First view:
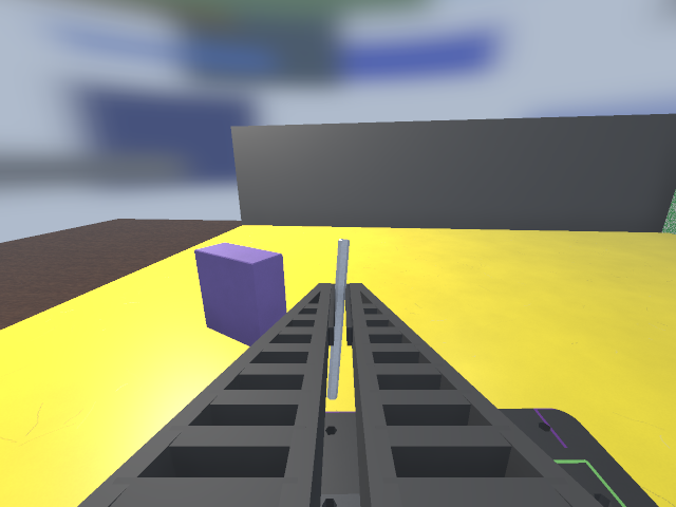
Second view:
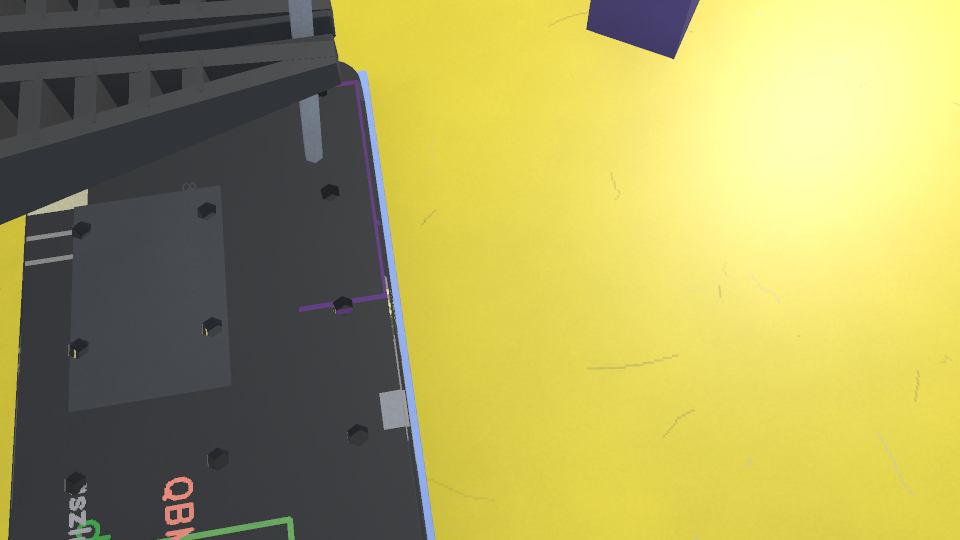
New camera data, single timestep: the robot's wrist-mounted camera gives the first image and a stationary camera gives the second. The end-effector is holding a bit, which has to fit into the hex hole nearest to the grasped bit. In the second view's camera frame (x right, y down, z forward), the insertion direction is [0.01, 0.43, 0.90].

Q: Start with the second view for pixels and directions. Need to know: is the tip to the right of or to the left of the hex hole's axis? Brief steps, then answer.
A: Tip at [313, 155], hex hole at [329, 192]
Gap along the axis ≈ 17.6 mm
Pushed straight in, it lands at [326, 195]
Its miss has a component of 3.8 px to the left
Scale that way ≈ 4.24 px/mm
Offset = 3.8 / 4.24 = 0.9 mm
Answer: Left
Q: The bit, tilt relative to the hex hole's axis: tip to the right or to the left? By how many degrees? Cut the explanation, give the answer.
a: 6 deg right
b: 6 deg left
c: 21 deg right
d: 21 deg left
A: b
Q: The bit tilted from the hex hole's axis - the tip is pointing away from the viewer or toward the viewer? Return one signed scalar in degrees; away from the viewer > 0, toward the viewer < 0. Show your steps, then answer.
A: Tip at [313, 155]
30 mm back along its center line: [306, 77]
If it were straight, that would be at [285, 68]
The difference has a component of 13.1 px toward the viewer
At about 4.24 px/mm, that's 13.1 / 4.24 = 3.1 mm
Its rear end leans asin(3.1 / 30) = 6° that way, so its tip points away from the viewer
Answer: 6
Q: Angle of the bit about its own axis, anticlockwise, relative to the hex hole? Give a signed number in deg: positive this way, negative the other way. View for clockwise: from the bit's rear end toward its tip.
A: 5
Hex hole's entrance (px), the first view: [331, 430]
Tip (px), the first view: [332, 397]
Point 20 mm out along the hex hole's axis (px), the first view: [330, 391]
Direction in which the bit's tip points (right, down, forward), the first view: [-0.07, 0.98, 0.19]
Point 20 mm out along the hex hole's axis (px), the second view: [315, 145]
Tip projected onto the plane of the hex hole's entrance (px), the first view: [333, 431]
